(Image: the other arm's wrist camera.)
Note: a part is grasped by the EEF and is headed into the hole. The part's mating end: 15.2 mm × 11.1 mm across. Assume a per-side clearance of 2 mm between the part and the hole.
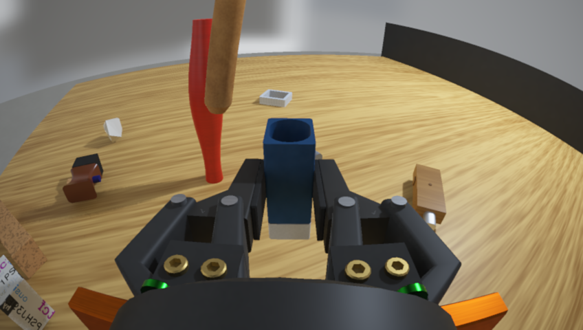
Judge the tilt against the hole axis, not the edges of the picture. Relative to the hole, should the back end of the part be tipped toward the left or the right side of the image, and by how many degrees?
Toward the left side, 10.5 degrees
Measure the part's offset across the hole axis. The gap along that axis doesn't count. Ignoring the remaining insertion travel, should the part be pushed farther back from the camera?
No.
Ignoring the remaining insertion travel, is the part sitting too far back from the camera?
Yes.
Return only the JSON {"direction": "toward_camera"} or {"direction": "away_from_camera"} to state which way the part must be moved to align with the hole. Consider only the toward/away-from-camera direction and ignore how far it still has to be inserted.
{"direction": "toward_camera"}
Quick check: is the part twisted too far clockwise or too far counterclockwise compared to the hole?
counterclockwise
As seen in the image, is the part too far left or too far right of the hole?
Too far left
